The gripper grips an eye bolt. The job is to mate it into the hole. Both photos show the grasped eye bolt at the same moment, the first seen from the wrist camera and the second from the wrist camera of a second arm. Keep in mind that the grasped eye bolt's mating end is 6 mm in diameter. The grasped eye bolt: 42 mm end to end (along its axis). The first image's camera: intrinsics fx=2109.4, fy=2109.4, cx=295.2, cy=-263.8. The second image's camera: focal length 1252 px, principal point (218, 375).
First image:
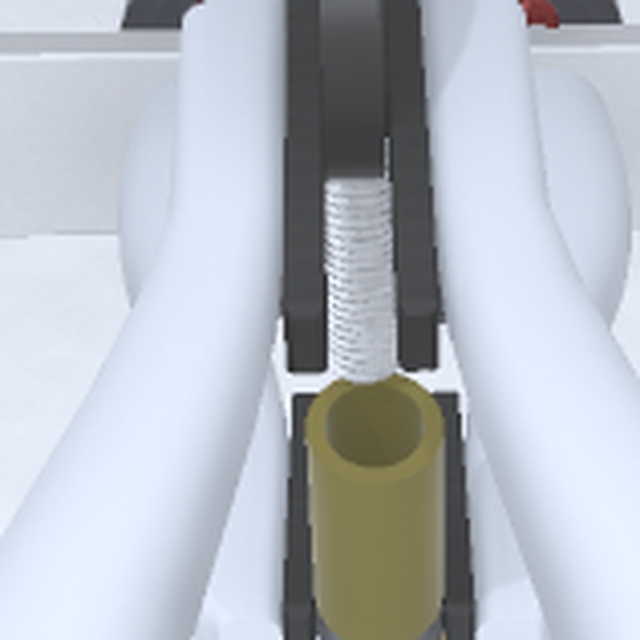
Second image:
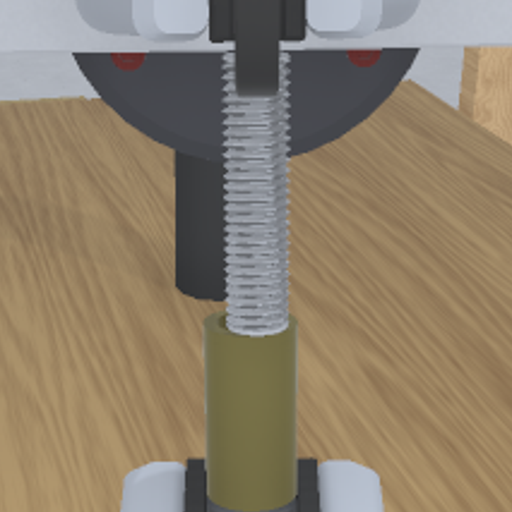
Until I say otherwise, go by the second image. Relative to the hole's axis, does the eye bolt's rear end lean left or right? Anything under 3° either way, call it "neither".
neither
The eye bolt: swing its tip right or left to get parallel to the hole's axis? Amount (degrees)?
0°
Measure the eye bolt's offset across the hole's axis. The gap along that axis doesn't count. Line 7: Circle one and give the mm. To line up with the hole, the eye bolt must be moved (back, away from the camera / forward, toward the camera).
Back, away from the camera, 5.3 mm
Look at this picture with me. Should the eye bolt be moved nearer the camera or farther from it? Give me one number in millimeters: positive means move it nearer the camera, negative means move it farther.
-5.3 mm
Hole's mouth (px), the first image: (374, 425)
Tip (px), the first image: (363, 350)
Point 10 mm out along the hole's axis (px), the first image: (372, 325)
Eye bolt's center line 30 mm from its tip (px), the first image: (354, 21)
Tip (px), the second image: (257, 326)
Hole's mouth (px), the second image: (250, 321)
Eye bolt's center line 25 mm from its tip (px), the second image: (256, 51)
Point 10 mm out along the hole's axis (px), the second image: (249, 221)
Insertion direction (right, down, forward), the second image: [0.02, 0.94, 0.35]
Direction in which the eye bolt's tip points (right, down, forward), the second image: [0.02, 0.94, 0.35]
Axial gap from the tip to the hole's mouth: 1.2 mm
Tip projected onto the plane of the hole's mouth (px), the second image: (257, 338)
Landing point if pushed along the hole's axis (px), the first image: (364, 362)
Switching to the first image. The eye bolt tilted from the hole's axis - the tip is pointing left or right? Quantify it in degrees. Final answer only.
0°
